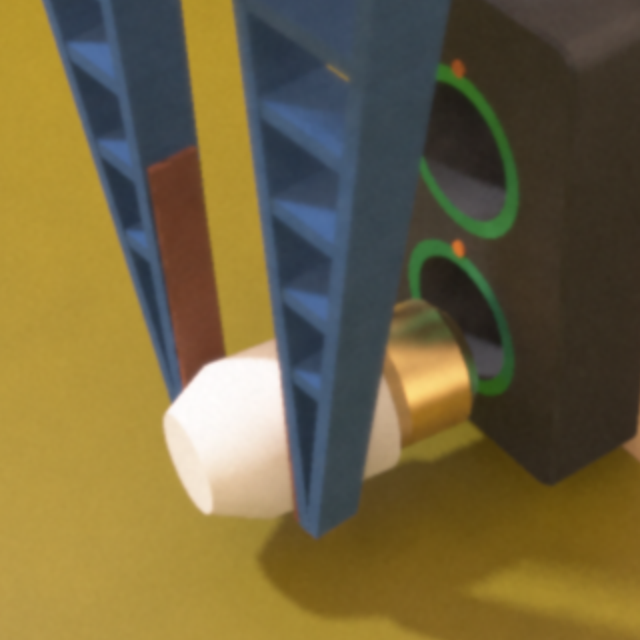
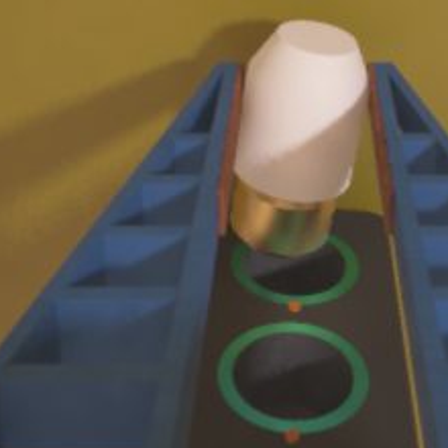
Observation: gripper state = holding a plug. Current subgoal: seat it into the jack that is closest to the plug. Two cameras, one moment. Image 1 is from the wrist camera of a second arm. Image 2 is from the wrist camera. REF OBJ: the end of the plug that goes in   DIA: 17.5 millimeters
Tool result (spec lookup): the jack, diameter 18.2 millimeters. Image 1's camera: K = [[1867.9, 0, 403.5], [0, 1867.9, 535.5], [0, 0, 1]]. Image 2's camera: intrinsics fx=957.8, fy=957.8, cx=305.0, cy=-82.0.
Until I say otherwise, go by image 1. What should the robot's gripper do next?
Swing the plug's tail end 5.6° toward the bottom of the picture and 4.1° to the near side, pivoting on its tip. Move the plug 3.8 mm toward the top of the picture and 1.0 mm to the far side. Then push it straight in.
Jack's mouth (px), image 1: (460, 318)
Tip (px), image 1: (453, 354)
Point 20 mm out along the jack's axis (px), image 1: (337, 383)
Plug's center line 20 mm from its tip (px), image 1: (319, 409)
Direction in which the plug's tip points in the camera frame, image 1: [0.87, -0.38, 0.32]
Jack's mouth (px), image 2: (295, 263)
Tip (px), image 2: (276, 236)
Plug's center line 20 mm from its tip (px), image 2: (297, 136)
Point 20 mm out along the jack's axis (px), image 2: (302, 161)
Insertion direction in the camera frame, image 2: [-0.06, 0.96, 0.27]
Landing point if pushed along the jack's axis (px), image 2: (275, 255)
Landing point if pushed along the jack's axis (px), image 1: (476, 342)
